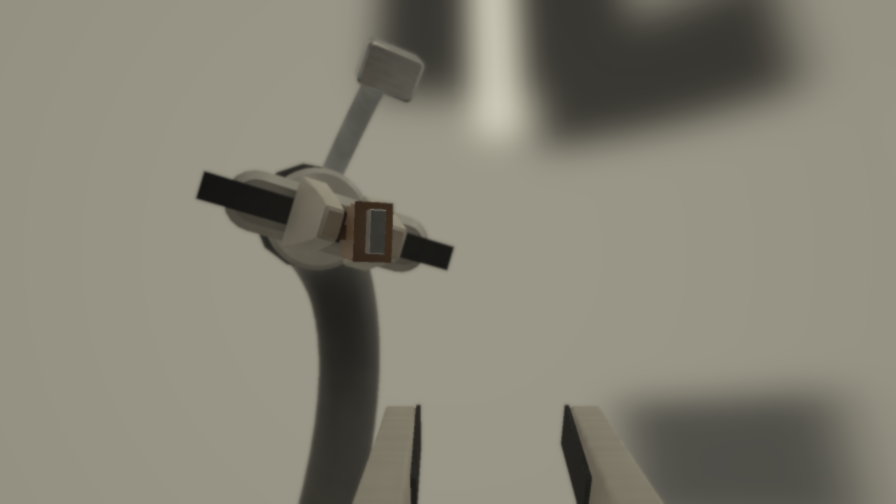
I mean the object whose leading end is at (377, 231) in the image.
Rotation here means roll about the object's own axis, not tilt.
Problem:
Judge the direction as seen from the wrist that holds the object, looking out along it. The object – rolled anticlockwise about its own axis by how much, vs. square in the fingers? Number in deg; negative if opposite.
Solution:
-13.7
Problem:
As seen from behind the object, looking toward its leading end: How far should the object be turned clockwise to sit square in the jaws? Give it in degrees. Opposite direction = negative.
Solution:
-13.7
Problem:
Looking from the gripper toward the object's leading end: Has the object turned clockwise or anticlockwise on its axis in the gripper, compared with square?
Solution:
clockwise
